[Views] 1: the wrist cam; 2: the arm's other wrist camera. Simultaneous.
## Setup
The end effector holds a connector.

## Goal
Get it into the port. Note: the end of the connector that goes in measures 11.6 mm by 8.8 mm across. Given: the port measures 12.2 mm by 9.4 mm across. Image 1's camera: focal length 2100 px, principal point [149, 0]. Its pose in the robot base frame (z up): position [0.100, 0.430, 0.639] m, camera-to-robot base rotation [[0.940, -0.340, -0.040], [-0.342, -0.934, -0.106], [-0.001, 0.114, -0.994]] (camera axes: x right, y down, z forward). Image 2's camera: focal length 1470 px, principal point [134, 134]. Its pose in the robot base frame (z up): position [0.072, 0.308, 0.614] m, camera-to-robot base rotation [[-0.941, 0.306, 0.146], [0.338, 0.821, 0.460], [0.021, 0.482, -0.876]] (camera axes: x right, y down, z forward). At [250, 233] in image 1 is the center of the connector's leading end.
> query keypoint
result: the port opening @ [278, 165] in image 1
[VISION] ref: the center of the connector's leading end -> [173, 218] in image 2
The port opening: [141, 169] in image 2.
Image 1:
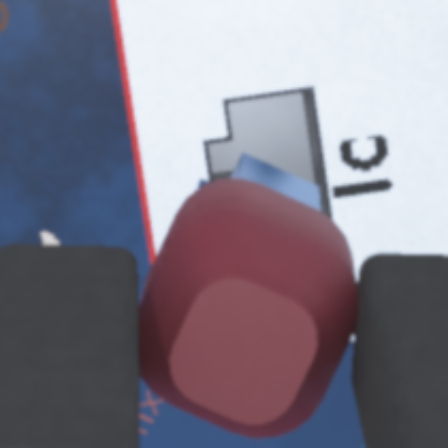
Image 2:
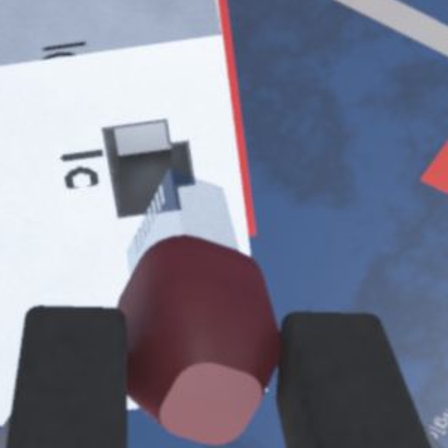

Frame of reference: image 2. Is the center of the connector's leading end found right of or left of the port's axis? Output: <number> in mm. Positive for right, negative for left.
3
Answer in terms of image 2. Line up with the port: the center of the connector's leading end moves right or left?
left
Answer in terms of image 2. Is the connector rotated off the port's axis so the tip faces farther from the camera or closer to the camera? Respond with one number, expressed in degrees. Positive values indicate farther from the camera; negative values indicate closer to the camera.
0
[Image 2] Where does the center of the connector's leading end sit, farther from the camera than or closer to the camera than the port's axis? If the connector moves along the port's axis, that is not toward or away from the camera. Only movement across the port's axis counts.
closer
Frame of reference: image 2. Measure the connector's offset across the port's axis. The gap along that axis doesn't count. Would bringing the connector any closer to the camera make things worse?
Yes
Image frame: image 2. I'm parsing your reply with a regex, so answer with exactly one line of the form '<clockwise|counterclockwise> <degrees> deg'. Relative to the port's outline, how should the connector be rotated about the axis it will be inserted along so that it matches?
counterclockwise 33 deg
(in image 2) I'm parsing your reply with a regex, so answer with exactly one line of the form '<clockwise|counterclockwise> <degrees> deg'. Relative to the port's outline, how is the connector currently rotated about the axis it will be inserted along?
clockwise 33 deg
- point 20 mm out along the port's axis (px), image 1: [294, 215]
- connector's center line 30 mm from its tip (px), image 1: [244, 340]
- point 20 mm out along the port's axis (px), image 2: [146, 261]
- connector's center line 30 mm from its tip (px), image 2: [207, 386]
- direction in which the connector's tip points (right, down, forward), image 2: [-0.08, -0.47, 0.88]
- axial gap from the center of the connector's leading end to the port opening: 15 mm
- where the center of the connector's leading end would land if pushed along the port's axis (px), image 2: [168, 151]
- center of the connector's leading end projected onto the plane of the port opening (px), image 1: [242, 194]
